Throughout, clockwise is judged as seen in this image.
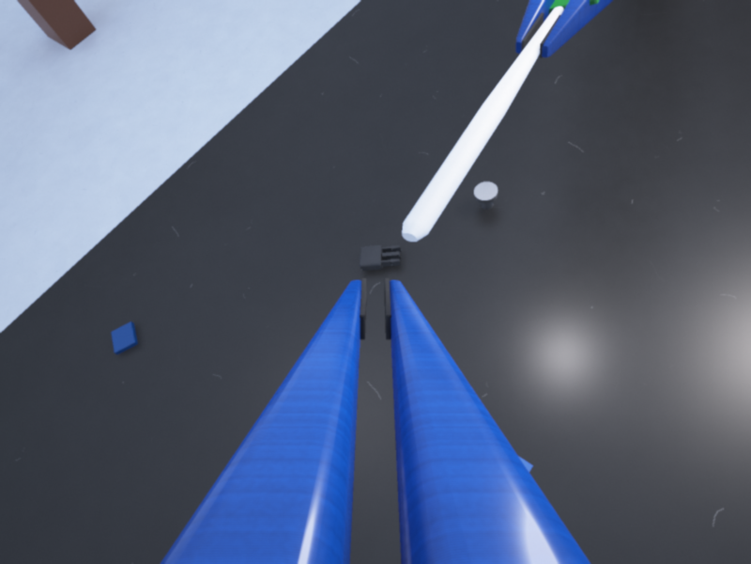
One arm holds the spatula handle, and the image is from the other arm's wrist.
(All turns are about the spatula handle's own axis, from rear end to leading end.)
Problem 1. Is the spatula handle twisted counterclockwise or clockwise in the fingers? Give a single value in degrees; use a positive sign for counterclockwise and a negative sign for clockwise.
20.8
